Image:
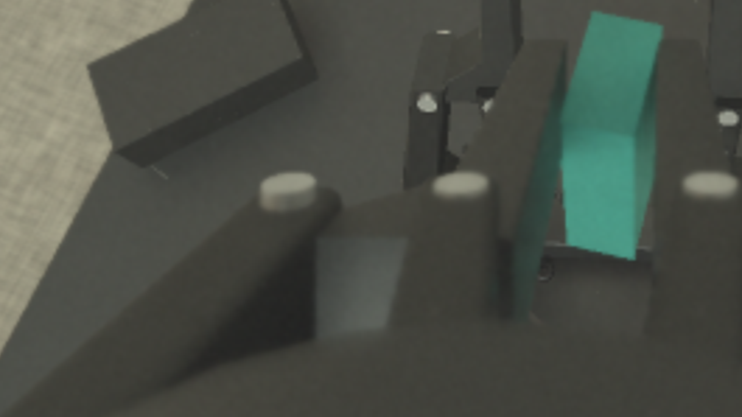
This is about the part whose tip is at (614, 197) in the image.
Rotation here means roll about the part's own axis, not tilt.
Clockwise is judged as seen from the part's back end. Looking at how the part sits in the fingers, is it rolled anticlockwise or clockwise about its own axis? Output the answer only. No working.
Clockwise

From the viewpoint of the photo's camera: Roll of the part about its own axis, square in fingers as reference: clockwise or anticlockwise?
Clockwise

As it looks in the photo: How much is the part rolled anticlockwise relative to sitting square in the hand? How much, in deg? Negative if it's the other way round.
-13

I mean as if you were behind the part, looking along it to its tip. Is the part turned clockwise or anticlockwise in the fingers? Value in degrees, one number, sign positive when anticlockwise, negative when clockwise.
-13
